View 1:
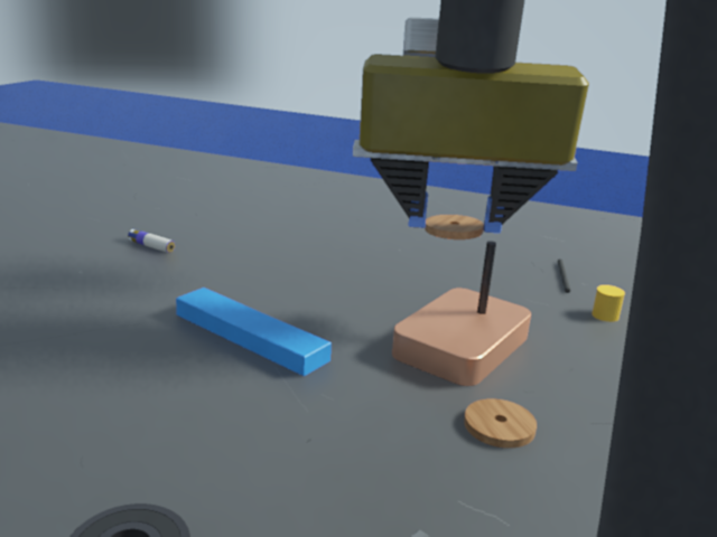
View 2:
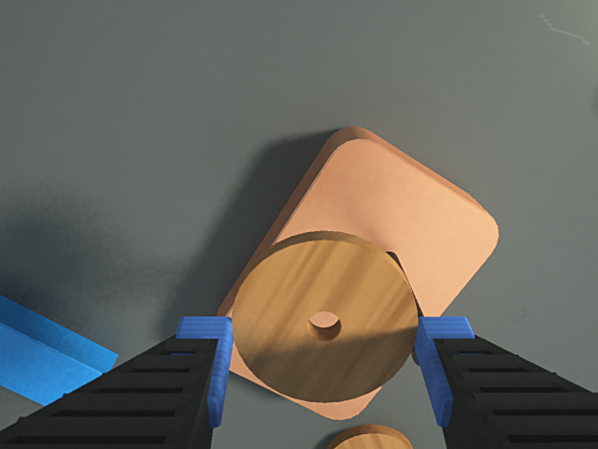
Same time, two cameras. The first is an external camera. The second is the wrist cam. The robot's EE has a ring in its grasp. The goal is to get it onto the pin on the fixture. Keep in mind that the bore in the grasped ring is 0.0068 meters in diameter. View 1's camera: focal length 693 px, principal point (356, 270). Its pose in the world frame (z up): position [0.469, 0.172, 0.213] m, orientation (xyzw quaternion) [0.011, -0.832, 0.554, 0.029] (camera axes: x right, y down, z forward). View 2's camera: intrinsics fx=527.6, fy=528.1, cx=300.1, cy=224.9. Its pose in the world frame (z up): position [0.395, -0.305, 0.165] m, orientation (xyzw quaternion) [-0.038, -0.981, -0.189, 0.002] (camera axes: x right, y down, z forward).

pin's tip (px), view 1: (491, 242)
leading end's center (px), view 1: (453, 230)
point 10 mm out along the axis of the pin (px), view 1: (493, 227)
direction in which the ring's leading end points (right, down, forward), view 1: [-0.02, 0.93, 0.36]
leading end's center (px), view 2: (323, 313)
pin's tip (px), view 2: (426, 355)
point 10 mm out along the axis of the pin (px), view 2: (438, 385)
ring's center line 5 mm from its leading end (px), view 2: (324, 325)
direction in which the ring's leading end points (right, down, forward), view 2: [0.02, -0.35, 0.94]
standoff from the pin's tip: 2 mm
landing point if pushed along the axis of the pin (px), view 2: (323, 308)
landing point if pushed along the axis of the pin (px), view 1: (453, 233)
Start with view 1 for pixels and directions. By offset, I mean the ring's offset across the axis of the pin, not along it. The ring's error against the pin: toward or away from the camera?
Away
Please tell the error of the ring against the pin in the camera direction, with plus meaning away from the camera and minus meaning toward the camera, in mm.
+9 mm
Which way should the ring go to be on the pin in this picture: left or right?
right
